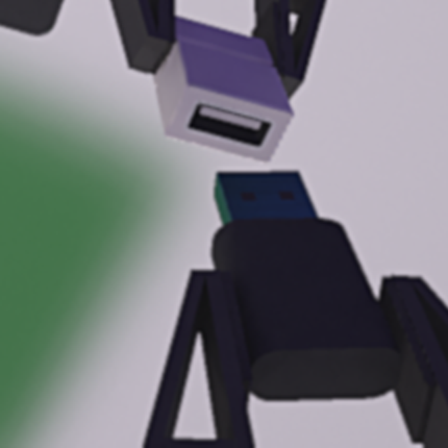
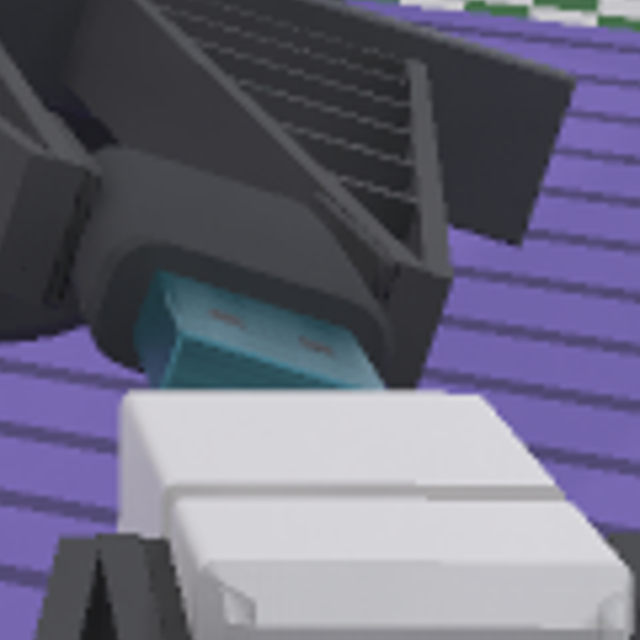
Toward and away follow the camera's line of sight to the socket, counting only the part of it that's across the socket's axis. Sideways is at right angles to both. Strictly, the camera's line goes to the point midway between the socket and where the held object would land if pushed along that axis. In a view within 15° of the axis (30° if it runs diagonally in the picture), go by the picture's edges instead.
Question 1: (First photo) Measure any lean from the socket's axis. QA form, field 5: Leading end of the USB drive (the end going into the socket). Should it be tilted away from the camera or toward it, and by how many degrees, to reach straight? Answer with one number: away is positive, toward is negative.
2°

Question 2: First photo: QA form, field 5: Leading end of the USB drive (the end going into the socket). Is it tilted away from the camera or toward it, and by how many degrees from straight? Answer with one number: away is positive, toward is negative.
-2°

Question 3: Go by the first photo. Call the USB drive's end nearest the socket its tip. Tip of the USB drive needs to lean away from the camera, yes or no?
Yes

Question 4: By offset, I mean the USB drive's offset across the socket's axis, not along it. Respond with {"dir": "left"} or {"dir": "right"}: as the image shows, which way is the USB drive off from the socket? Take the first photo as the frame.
{"dir": "right"}

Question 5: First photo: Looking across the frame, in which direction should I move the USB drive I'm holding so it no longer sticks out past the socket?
To the left.

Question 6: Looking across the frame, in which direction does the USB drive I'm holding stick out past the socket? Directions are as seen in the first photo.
To the right.

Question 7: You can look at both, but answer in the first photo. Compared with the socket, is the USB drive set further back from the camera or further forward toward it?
Further back

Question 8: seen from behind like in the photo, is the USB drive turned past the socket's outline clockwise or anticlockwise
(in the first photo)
anticlockwise

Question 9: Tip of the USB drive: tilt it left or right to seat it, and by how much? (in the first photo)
Right by 2°
